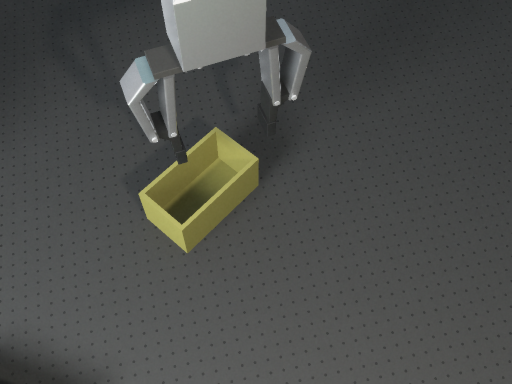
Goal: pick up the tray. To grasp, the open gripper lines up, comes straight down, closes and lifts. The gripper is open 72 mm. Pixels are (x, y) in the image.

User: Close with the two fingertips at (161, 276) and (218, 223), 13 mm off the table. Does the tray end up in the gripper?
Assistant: No.
